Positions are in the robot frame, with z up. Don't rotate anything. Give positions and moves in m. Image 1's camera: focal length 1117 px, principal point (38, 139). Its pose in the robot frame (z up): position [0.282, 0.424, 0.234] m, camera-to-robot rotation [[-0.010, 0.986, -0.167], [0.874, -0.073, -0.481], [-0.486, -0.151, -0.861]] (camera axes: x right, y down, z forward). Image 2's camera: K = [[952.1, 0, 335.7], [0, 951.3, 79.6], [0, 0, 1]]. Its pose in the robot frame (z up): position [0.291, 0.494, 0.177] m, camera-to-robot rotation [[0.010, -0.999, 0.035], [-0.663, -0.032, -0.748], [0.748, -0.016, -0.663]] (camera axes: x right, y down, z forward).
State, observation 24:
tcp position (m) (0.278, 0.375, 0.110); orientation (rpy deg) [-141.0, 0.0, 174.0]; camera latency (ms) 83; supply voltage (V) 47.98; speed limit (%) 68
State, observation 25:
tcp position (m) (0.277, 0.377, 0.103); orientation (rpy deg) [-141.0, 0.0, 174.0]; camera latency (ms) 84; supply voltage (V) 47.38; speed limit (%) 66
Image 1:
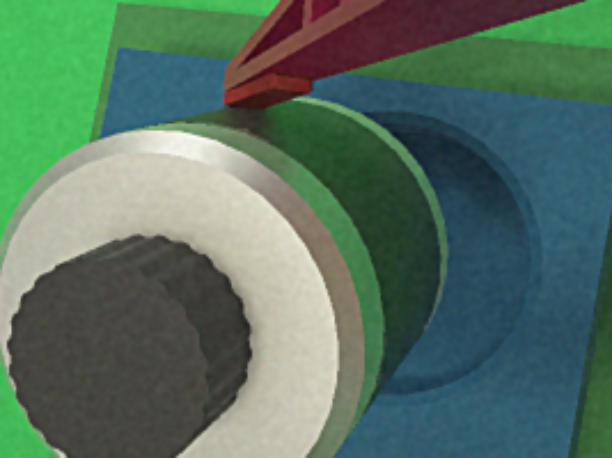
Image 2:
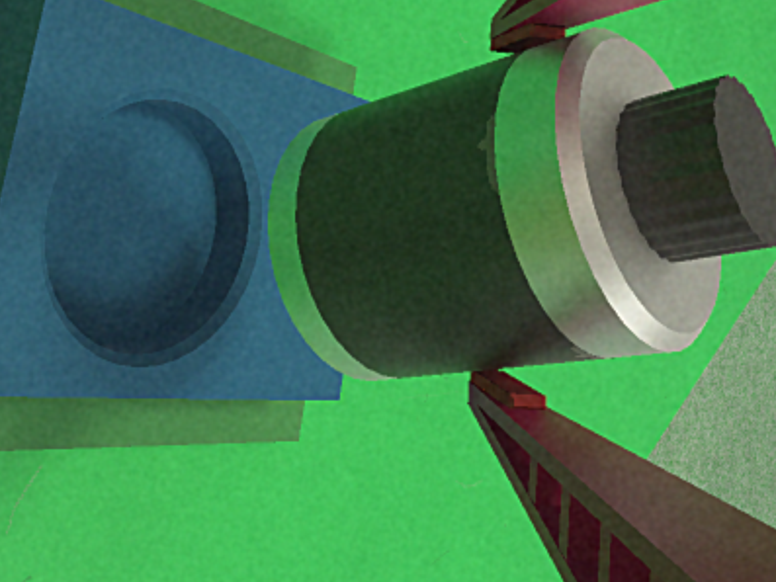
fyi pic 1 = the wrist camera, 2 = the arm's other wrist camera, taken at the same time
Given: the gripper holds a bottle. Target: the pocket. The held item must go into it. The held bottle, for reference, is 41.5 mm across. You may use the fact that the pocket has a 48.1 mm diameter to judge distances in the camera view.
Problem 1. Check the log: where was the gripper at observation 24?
(0.278, 0.375, 0.110)

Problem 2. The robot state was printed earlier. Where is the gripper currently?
(0.277, 0.377, 0.103)

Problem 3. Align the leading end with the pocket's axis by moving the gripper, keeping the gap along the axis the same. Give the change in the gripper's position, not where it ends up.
(-0.001, 0.002, 0.000)
